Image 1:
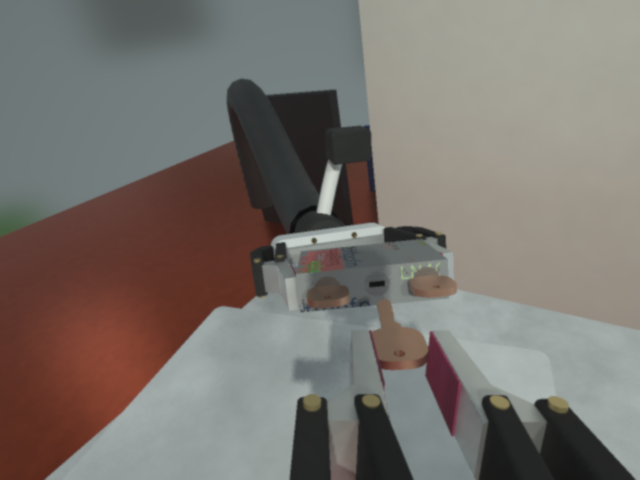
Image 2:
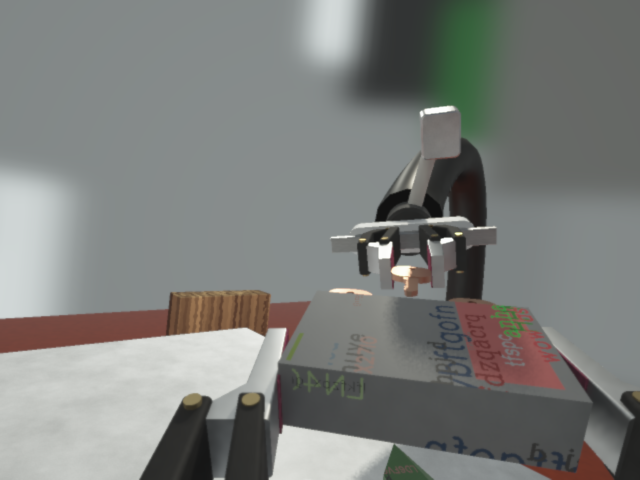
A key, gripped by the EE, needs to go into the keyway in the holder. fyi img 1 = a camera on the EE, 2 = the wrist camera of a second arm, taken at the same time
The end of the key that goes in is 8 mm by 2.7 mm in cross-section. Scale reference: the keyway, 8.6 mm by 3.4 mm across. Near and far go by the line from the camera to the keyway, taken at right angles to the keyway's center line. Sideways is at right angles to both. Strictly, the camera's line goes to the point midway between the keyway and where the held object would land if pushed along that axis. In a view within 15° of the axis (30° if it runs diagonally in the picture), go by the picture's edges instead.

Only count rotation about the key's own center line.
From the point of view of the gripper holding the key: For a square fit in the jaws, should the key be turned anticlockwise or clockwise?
clockwise
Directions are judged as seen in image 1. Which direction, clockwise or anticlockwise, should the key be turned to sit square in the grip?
clockwise
